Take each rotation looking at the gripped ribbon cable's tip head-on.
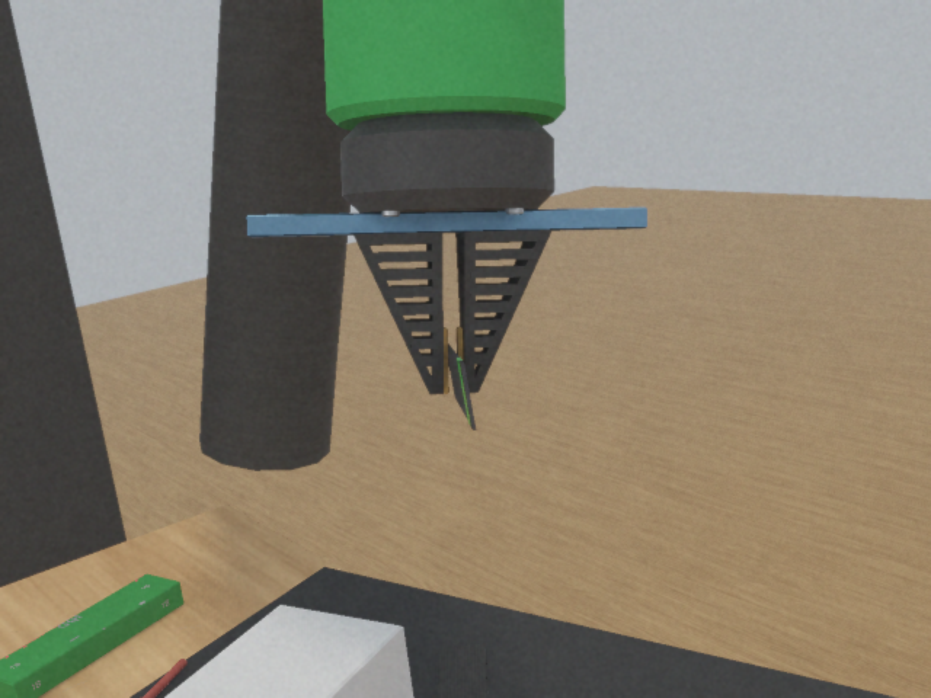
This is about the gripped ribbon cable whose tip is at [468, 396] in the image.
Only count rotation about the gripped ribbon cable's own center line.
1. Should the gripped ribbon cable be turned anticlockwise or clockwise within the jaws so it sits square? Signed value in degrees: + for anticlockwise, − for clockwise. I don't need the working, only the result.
-9
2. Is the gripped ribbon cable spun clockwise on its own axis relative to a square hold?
No
